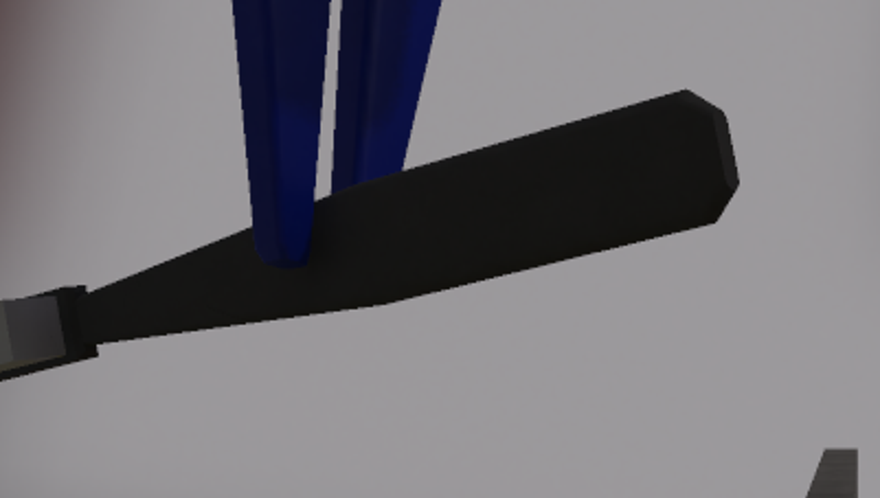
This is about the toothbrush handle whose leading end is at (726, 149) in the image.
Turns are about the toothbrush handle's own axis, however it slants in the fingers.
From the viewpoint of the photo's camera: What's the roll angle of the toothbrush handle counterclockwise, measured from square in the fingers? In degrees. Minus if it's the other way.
16
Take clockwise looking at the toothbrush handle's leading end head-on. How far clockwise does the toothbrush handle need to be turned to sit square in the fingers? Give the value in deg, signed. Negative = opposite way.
16
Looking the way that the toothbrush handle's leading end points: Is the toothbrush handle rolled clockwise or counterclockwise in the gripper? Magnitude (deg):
16° clockwise
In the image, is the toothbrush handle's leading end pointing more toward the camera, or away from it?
Toward
